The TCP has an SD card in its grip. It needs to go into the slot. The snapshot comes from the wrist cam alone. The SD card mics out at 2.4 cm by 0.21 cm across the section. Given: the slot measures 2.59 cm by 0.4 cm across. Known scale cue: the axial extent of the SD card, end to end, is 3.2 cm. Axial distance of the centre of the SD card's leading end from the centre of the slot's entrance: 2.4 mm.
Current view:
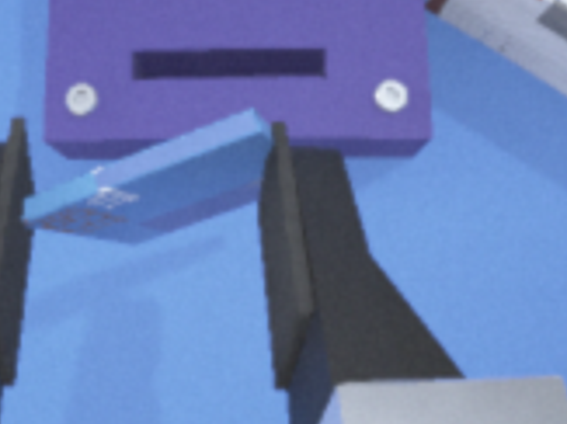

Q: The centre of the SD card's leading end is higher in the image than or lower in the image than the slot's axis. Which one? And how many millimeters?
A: 19.7 mm lower
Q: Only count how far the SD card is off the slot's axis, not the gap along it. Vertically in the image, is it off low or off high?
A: Low
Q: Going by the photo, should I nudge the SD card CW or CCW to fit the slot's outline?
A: Nudge it 18° CW.
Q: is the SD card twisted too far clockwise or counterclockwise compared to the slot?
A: counterclockwise
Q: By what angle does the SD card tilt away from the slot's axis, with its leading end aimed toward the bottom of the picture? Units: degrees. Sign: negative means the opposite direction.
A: -1
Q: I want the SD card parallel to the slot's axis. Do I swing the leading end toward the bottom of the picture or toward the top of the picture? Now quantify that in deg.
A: 1° down
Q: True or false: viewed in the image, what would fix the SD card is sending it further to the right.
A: True
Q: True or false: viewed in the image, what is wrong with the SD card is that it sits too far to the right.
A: False
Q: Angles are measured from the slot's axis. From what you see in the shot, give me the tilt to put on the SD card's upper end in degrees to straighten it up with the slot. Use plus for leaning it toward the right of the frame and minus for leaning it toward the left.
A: 11°
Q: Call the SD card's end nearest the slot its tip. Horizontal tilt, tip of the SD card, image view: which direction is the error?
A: Right
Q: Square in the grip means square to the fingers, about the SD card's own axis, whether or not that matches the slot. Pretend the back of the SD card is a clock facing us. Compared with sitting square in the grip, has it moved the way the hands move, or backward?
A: It has moved backward, 18°.
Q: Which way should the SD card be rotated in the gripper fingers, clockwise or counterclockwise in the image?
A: Clockwise
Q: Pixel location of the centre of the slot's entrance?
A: (228, 62)
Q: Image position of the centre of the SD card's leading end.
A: (219, 207)
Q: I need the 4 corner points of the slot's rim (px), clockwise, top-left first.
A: (132, 51), (325, 48), (326, 76), (131, 79)
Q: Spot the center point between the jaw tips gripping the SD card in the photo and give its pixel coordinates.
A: (147, 165)
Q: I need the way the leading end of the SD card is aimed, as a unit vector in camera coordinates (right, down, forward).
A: [0.31, 0.06, 0.95]
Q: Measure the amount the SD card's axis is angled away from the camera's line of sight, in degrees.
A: 16
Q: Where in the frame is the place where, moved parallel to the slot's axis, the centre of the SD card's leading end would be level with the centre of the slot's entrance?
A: (220, 209)
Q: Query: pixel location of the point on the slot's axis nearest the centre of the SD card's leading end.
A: (227, 57)
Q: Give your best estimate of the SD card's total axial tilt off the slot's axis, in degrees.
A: 11
